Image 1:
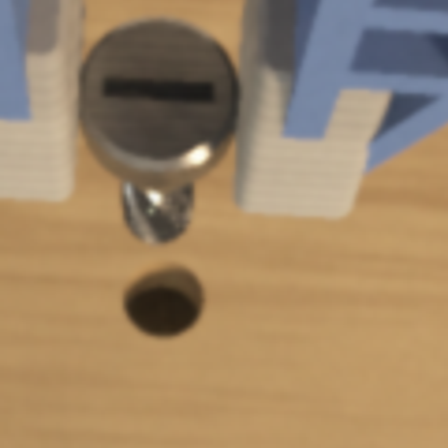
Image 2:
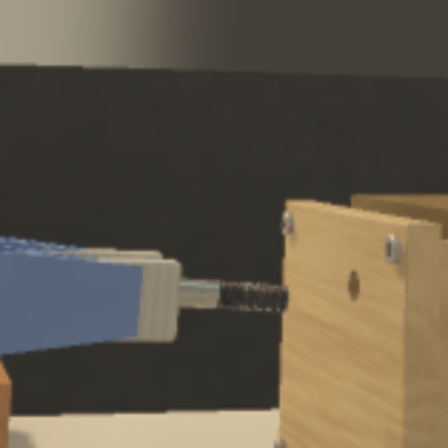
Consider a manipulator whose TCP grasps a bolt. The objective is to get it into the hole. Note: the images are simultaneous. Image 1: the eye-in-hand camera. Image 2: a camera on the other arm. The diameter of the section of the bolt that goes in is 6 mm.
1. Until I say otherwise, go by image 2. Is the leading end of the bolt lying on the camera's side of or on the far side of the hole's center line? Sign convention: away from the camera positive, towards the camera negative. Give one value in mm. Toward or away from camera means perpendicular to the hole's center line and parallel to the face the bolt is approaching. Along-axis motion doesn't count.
-1
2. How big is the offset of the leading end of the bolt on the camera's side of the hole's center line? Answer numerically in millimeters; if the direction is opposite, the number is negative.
+1
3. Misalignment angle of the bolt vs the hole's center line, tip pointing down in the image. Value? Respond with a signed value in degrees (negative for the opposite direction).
+5
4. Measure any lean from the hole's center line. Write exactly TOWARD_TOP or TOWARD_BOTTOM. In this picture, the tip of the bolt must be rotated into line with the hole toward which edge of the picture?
TOWARD_TOP
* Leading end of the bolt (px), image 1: [157, 212]
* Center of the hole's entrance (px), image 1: [163, 298]
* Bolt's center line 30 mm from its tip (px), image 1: [159, 99]
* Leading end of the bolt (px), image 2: [285, 299]
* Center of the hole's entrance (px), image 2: [353, 286]
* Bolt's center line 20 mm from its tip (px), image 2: [196, 293]
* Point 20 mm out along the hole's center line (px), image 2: [268, 288]
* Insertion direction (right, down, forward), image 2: [0.93, 0.07, 0.36]
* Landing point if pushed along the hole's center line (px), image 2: [355, 297]
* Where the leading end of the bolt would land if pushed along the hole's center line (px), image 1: [154, 273]
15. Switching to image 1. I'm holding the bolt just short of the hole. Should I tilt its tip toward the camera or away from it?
Toward the camera.
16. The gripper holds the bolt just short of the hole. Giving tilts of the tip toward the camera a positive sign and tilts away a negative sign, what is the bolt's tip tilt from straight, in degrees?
-5°
